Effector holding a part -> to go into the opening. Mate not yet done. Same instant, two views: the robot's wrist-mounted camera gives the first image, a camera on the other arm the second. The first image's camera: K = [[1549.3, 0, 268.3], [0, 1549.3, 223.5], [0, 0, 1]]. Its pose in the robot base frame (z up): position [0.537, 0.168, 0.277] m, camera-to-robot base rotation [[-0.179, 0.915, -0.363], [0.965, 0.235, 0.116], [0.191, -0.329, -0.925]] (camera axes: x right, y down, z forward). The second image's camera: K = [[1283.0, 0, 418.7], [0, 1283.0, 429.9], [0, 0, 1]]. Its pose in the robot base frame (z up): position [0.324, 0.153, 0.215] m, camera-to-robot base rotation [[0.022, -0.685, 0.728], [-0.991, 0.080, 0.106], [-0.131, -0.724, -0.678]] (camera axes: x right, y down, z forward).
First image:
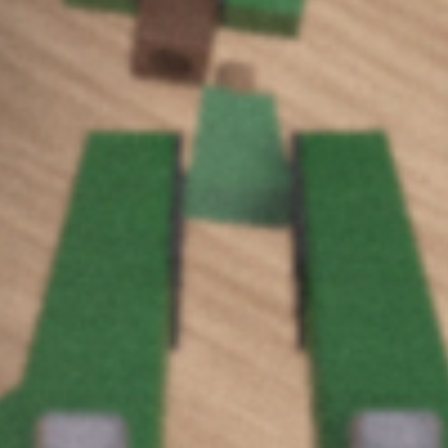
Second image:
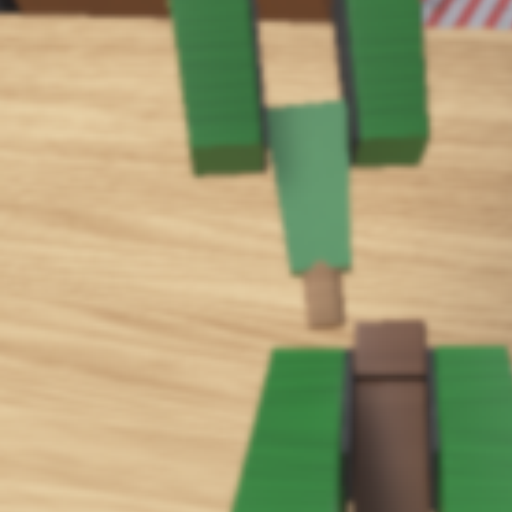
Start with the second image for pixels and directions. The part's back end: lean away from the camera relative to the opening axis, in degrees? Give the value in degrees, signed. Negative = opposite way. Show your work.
Tip at (327, 327)
30 mm back along its center line: (305, 110)
If it were straight, that would be at (330, 151)
The difference has a component of 51.1 px nearer to the camera
At about 5.01 px/mm, that's 51.1 / 5.01 = 10.2 mm
Its back end leans asin(10.2 / 30) = 20° that way, so its tip points further from the camera
Answer: -20
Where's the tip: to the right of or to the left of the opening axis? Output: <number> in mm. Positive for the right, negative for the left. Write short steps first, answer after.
Tip at (327, 327), opening at (389, 334)
Gap along the axis ≈ 0.8 mm
Pushed straight in, it lands at (327, 332)
Its miss has a component of 62.6 px to the left
Scale that way ≈ 7.66 px/mm
Offset = 62.6 / 7.66 = 8.2 mm
Answer: -8.2
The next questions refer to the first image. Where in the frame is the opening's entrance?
(168, 63)
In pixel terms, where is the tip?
(236, 74)
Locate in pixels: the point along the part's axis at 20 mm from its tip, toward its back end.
(236, 157)
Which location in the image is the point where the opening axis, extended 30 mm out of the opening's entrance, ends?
(125, 262)
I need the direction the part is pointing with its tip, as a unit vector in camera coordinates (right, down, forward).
[-0.02, -0.52, 0.85]
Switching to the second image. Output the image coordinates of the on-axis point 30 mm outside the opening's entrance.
(388, 159)
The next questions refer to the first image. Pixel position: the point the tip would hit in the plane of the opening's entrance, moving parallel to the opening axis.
(237, 69)
